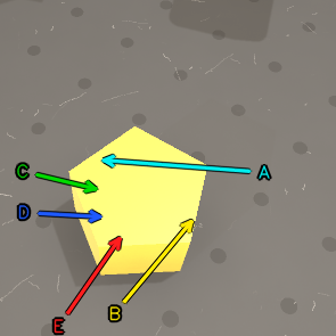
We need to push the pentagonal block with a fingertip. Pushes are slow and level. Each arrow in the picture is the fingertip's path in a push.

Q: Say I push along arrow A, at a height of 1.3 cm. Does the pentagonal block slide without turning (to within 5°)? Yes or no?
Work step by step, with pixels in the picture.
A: The push goes from (249, 171) to (104, 160).
In the picture, it goes mostly left.
The center of mass is at (138, 207). Projected to the push's height, it's at (137, 212).
The push's line passes above the center of mass.
Pushing left, above the center of mass, turns it counterclockwise.
Answer: No
